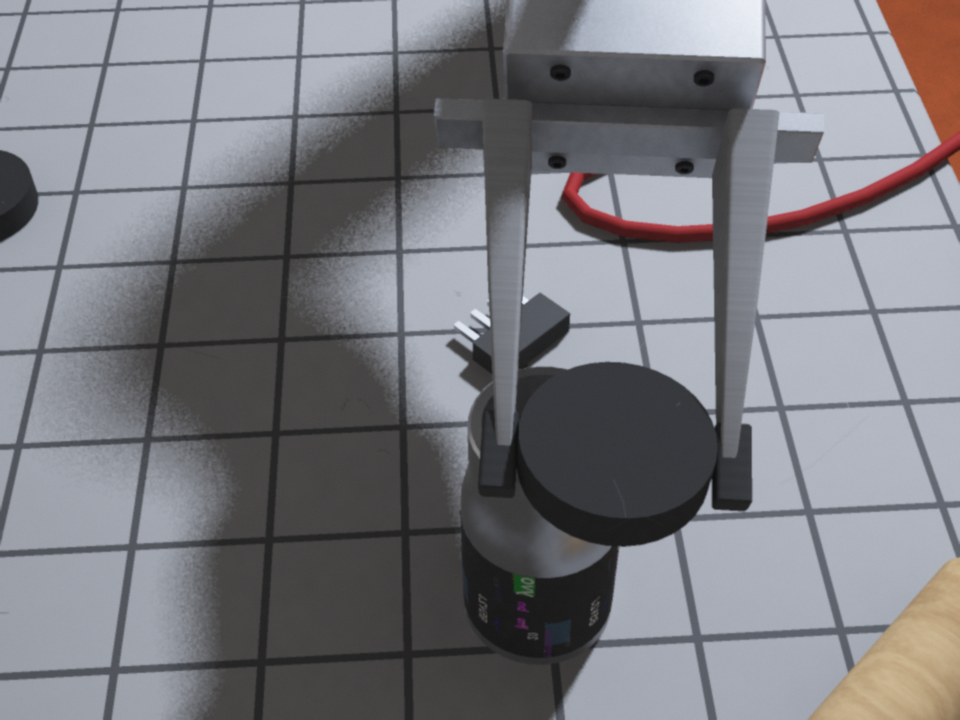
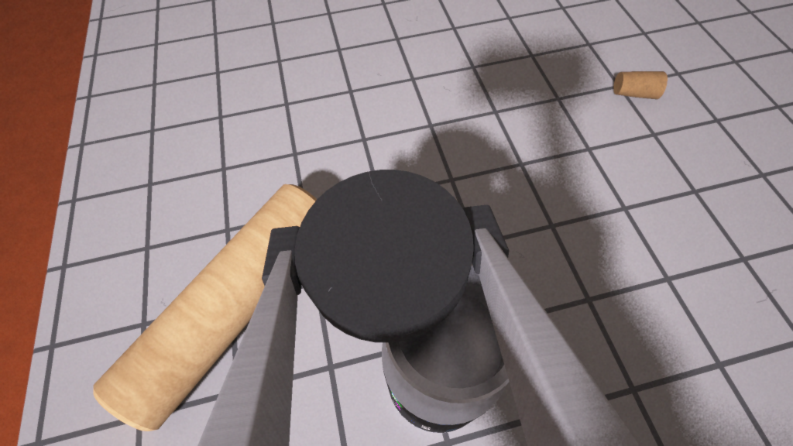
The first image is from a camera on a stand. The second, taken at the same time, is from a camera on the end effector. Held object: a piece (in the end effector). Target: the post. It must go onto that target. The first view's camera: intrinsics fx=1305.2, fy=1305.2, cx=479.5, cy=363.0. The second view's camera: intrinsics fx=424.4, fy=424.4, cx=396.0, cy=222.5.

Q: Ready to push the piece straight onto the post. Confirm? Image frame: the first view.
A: No. Move the piece 16.8 mm left and 17.6 mm farther from the camera. Then guide it straight on.
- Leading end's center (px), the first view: (612, 466)
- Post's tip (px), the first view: (545, 422)
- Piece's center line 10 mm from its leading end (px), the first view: (617, 439)
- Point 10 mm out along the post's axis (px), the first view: (546, 396)
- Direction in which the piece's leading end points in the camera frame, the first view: [-0.02, 0.66, 0.75]
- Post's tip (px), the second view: (454, 326)
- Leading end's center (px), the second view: (386, 260)
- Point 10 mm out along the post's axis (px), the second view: (458, 315)
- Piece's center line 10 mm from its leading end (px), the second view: (383, 244)
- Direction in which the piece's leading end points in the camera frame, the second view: [0.06, 0.48, 0.87]
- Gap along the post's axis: 7.7 mm
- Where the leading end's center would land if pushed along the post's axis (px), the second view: (387, 271)
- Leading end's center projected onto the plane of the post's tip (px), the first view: (610, 486)
